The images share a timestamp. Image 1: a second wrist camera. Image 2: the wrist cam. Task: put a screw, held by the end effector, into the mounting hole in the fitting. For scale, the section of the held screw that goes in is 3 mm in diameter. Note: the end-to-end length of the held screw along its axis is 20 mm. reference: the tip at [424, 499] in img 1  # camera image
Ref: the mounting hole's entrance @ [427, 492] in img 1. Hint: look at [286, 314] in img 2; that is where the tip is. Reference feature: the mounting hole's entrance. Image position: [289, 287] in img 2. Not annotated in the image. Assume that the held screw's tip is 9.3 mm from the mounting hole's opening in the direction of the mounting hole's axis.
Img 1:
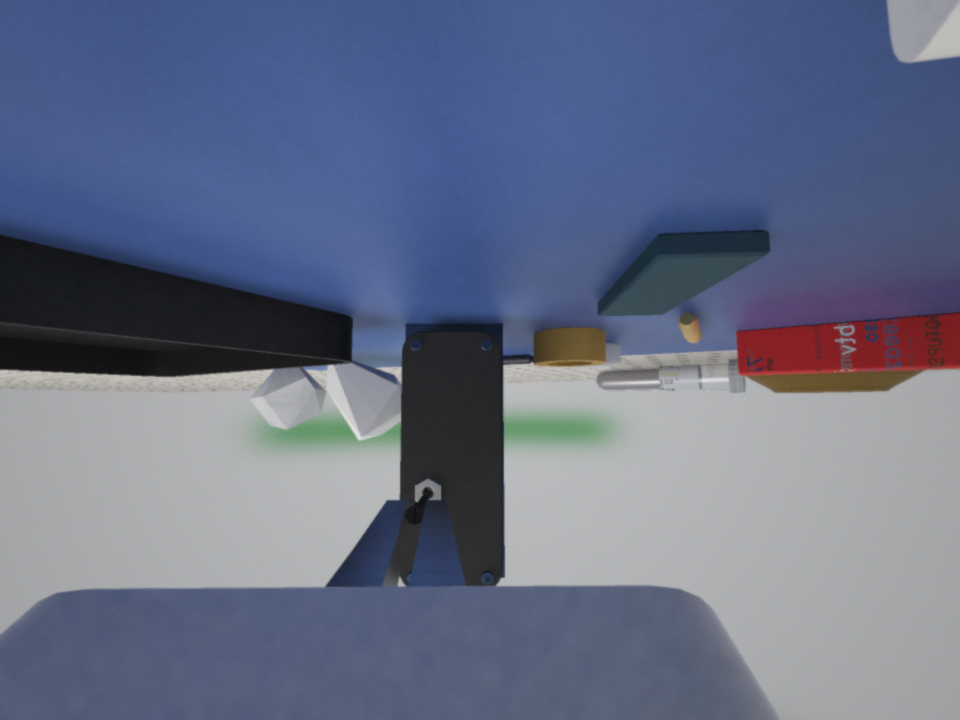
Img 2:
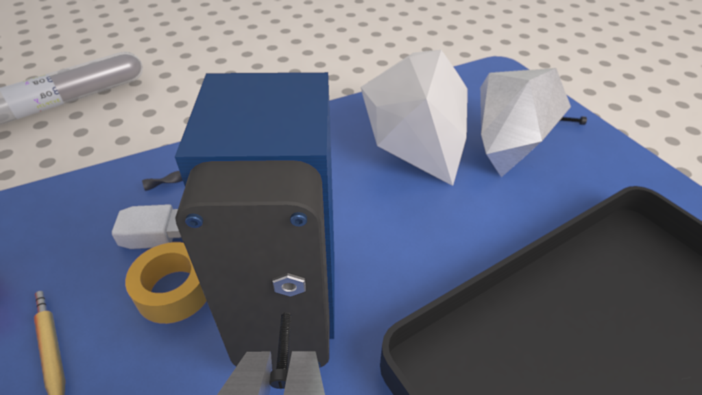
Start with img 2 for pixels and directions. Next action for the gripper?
It's lined up and straight, so slide it straight in.
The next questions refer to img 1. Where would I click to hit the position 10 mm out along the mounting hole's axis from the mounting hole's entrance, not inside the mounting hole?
[424, 499]
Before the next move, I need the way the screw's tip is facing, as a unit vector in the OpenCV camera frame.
[0.01, 0.09, 1.00]
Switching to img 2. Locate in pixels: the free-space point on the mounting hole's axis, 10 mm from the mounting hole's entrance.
[286, 317]
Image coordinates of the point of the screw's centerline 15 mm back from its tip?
[282, 365]
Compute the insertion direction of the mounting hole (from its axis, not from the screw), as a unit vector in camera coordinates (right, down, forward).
[-0.02, -0.71, 0.70]
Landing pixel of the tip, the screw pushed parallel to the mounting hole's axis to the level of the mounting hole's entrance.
[288, 287]
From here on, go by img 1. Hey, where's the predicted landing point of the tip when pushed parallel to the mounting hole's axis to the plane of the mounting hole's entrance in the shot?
[428, 492]
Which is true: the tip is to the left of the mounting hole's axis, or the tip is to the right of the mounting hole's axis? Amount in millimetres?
0.1 mm right
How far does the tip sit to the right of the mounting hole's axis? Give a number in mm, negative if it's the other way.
+0.1
